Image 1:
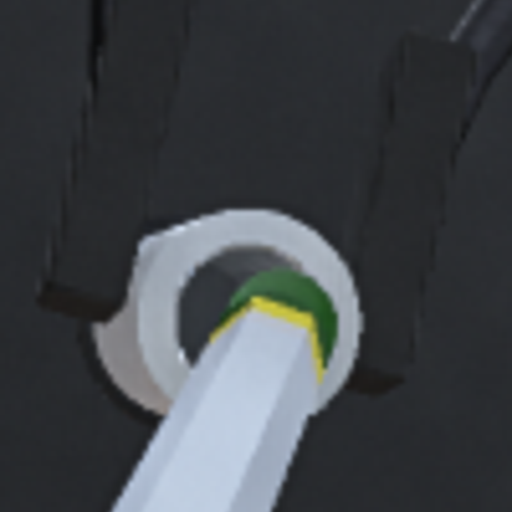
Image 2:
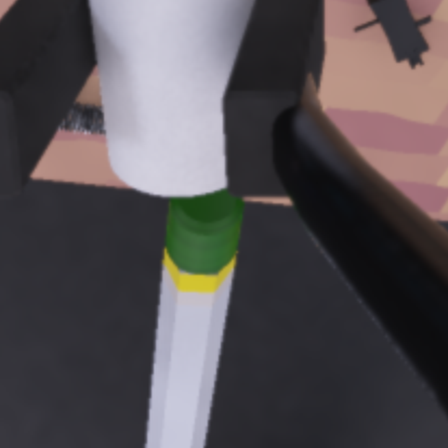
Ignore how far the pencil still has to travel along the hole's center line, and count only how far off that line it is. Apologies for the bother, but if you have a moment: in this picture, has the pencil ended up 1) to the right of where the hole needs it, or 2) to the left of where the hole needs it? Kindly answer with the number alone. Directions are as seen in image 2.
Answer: 1
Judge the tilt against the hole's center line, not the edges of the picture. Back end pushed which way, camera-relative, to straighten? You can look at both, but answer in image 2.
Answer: Toward the camera.
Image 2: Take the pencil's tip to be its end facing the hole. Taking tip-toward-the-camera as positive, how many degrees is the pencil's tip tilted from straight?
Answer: 18 degrees
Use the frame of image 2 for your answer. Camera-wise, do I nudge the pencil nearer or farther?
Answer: farther
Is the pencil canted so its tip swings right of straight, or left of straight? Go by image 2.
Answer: Right
